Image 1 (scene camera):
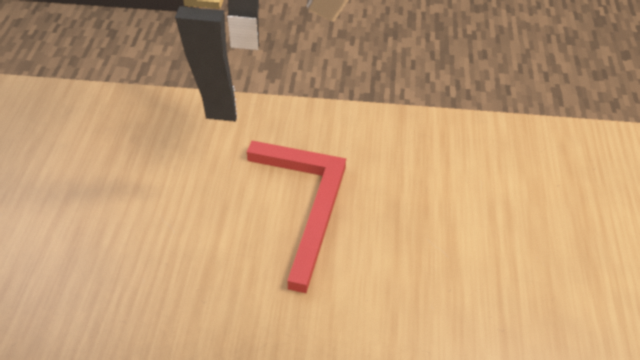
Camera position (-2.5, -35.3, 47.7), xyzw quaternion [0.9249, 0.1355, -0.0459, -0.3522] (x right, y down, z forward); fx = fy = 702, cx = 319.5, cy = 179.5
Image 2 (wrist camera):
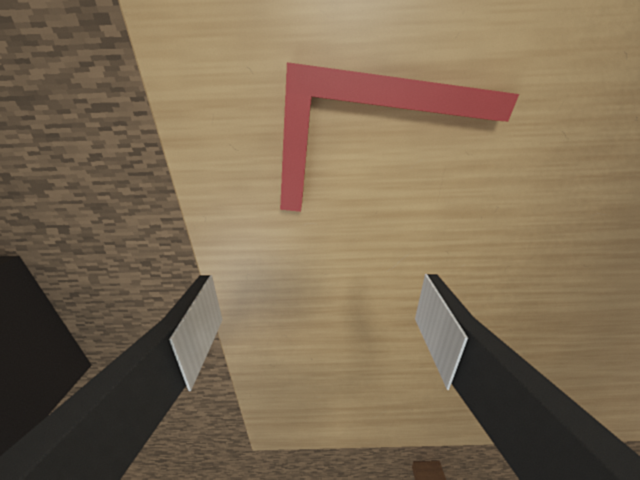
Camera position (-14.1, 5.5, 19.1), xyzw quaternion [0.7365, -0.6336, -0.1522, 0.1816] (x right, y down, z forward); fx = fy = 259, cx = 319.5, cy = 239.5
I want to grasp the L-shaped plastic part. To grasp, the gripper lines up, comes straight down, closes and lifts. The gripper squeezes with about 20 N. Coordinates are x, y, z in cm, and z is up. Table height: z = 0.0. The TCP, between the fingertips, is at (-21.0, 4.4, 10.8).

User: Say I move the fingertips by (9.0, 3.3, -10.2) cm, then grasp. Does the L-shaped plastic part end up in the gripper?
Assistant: No.
